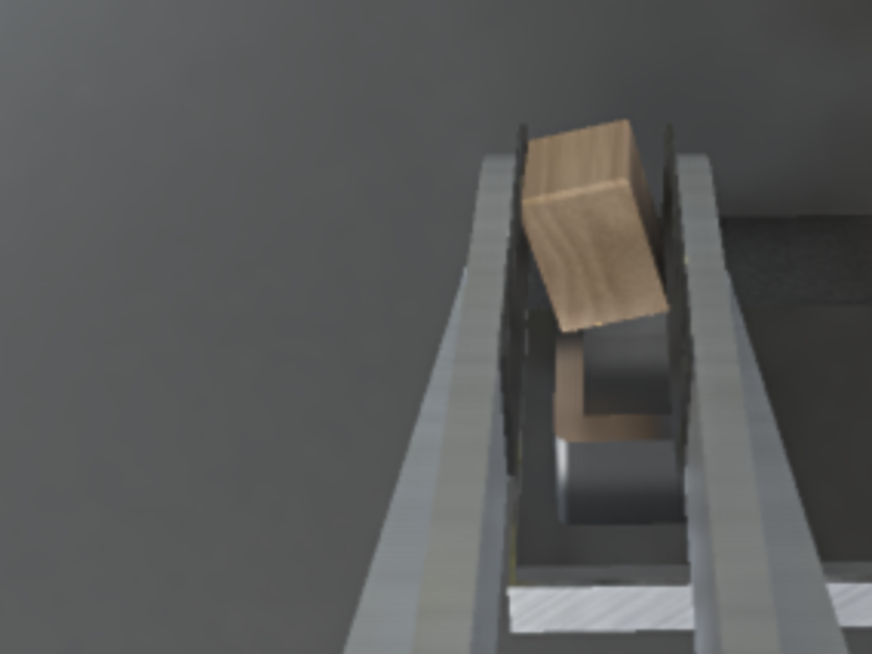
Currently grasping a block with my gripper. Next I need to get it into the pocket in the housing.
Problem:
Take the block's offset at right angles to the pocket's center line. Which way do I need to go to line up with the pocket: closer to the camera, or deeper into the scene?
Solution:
Closer to the camera.
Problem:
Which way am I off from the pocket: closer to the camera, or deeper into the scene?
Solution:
Deeper into the scene.
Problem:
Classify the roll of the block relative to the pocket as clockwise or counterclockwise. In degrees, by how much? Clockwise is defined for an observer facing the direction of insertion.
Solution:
Clockwise, 1°
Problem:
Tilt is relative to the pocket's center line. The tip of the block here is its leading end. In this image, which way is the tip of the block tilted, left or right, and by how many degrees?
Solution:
Right, 16 degrees
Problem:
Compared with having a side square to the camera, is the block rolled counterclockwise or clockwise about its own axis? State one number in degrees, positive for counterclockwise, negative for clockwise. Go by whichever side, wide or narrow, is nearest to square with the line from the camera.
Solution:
-13
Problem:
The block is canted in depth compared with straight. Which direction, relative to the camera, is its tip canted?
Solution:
Toward the camera
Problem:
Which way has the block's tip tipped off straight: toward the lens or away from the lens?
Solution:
Toward the lens, by 8°.
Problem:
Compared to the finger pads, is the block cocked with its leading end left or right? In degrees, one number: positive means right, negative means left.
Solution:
15
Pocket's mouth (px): (647, 357)
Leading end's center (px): (616, 287)
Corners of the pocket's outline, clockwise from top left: (582, 305), (705, 304), (719, 413), (583, 415)
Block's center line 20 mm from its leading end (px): (576, 166)
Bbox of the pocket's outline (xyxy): [582, 304, 719, 415]
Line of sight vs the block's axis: 51°
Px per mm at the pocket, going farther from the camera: 6.1
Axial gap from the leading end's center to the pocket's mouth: 12.0 mm
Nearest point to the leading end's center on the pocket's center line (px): (649, 298)
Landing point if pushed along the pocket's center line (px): (615, 345)
